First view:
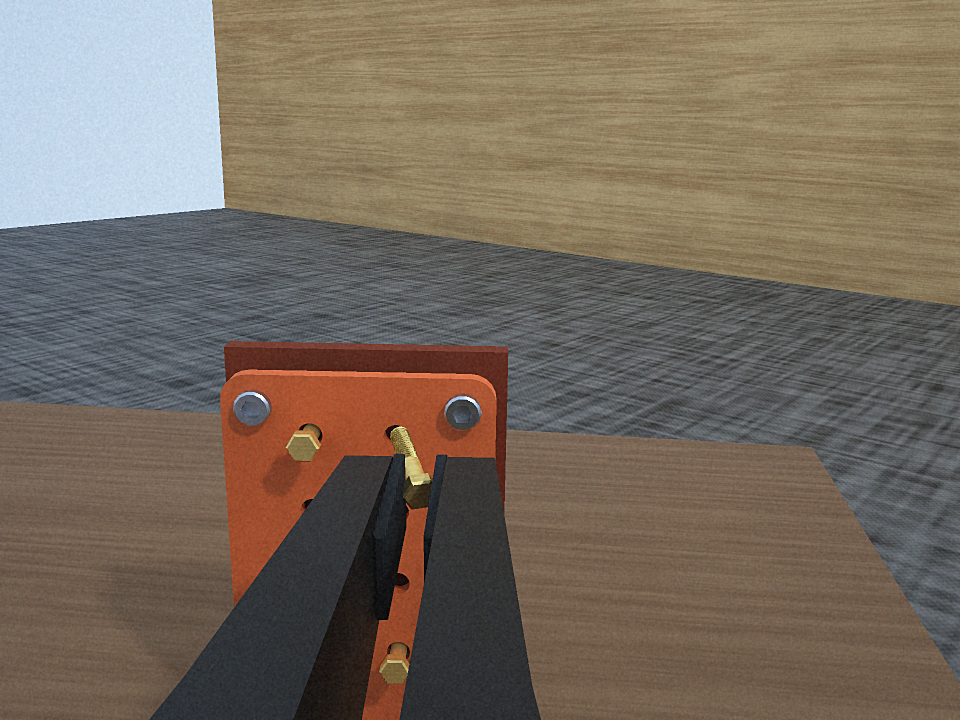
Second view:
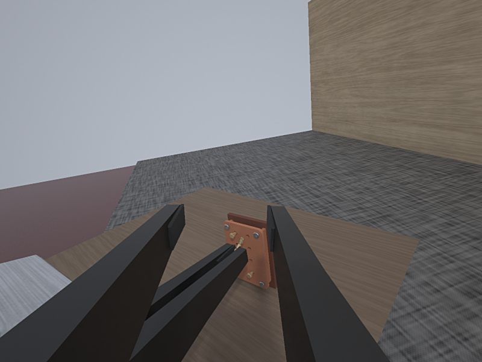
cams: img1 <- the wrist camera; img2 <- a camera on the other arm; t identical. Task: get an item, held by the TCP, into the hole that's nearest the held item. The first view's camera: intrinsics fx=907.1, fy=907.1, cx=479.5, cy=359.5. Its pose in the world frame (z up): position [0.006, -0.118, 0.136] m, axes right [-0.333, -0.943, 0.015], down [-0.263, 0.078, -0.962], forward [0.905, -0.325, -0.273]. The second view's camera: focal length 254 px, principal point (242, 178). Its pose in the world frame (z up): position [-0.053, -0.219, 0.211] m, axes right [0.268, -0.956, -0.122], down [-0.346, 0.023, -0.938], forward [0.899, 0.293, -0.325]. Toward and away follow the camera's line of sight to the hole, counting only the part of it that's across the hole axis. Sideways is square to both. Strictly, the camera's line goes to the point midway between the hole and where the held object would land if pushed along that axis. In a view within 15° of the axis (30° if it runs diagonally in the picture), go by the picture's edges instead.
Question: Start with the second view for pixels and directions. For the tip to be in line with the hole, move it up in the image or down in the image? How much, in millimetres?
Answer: 1.9 mm down

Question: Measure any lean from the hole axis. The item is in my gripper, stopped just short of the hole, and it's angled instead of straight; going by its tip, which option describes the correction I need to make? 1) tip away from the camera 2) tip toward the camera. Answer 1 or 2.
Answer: 2

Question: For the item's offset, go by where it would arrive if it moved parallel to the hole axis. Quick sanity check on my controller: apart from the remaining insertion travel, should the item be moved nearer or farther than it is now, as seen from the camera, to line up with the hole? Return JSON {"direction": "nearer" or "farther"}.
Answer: {"direction": "farther"}

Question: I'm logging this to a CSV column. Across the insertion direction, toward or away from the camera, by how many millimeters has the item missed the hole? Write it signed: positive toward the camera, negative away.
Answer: 4.2

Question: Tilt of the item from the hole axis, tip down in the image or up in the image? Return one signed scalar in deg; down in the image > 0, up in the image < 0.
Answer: -21

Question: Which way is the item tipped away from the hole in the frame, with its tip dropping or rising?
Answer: rising
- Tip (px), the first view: (399, 434)
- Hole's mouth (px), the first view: (396, 436)
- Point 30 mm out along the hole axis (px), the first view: (371, 516)
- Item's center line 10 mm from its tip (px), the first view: (412, 471)
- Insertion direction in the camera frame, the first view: [0.02, -0.27, 0.96]
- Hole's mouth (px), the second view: (247, 236)
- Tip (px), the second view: (241, 238)
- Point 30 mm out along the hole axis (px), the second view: (227, 254)
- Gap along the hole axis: 10.3 mm
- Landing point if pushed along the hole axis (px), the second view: (248, 232)
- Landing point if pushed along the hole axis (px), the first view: (405, 412)

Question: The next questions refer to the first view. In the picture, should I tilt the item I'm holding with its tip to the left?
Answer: No
